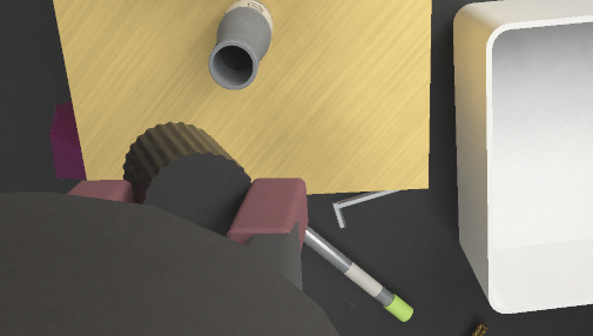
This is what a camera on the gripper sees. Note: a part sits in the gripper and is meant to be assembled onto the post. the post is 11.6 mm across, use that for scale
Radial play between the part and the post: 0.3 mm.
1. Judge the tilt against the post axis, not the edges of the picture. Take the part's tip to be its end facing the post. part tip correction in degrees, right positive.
20

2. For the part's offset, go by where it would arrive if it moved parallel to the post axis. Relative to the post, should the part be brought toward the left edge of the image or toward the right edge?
It should be brought toward the right edge.

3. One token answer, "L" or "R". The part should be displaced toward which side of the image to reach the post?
R

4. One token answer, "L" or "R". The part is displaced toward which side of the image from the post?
L

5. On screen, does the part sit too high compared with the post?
No
